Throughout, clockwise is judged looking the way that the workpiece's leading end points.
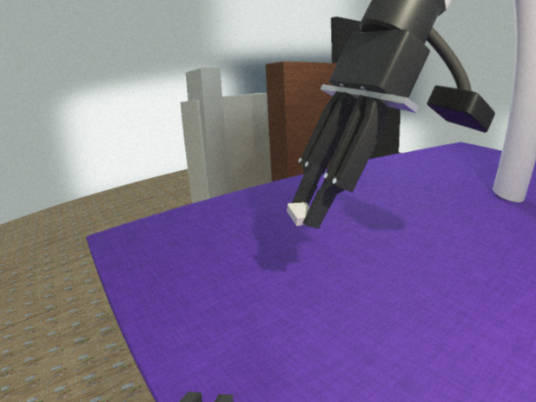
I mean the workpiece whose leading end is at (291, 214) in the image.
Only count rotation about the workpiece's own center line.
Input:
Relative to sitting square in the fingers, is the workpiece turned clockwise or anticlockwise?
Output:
Anticlockwise
